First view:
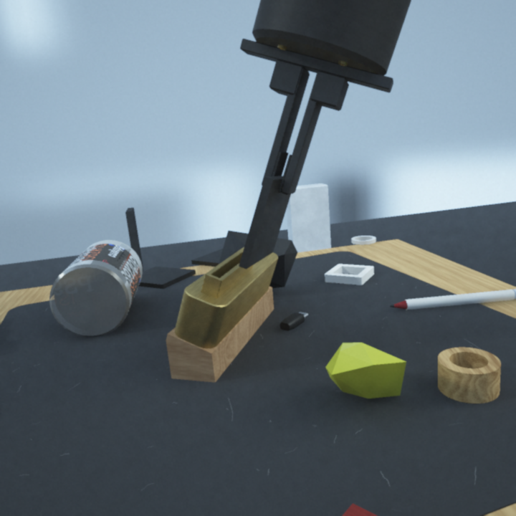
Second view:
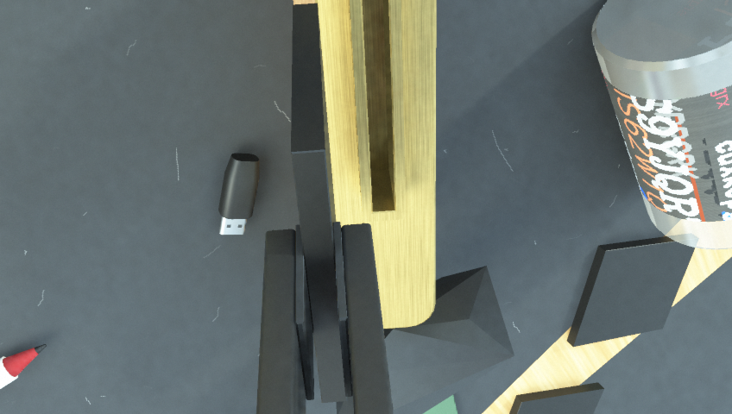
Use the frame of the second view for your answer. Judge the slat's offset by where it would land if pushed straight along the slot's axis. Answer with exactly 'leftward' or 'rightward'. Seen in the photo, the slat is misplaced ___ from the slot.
leftward

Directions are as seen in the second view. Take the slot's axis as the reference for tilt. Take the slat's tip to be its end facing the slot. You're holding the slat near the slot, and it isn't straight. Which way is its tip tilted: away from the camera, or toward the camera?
toward

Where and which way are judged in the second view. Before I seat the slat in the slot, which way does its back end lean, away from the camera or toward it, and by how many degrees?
Away from the camera, by 5.4 degrees.
